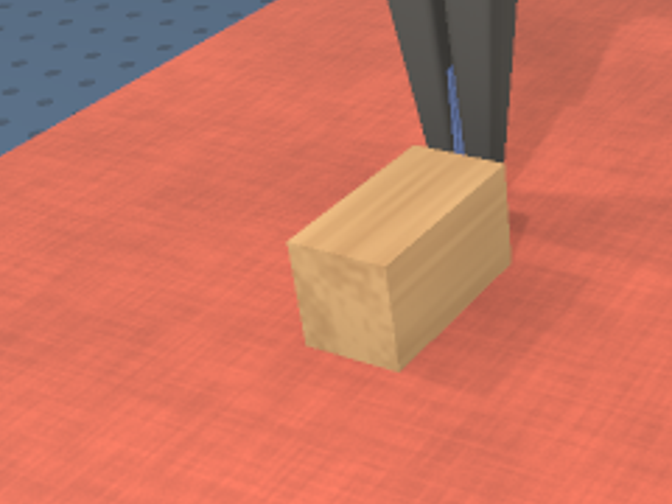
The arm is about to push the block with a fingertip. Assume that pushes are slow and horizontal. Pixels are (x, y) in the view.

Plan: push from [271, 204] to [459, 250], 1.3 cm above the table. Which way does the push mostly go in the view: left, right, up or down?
right

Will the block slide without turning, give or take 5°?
No.
